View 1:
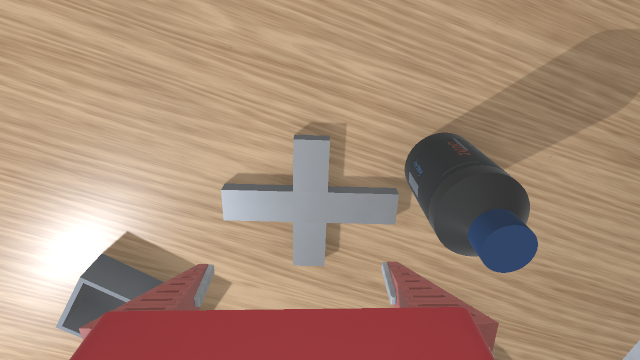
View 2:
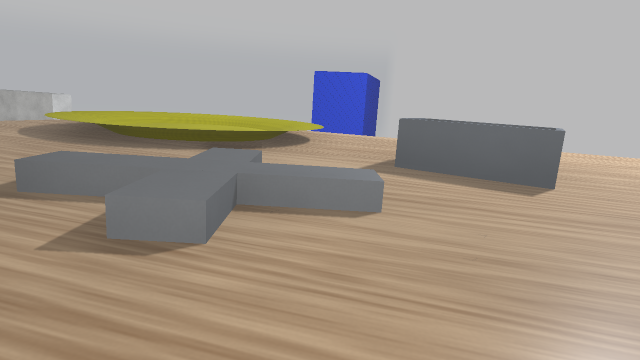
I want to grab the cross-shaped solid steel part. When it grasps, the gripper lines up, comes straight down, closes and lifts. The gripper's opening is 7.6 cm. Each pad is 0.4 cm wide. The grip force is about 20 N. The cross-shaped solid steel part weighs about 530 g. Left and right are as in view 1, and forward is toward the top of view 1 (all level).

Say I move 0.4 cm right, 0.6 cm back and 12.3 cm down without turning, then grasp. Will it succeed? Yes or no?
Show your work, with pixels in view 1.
Open fingertips: (261, 176) and (361, 175)
Their height above the table: 0.6 cm
Way in: clear.
The fingers overlap it by 0.6 cm from their tips.
Width at the pads: 2.6 cm
Once gripped, the pads press on it head-on.
Weight: about 530 g
Center of mass: (310, 204), 2.4 cm horizontally from the middle of where it's gripped
The pads can hold that.
Answer: Yes

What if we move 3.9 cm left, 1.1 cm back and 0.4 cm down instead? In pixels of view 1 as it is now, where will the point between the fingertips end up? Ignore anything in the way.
(215, 282)

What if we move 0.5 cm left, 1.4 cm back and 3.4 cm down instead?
(292, 250)
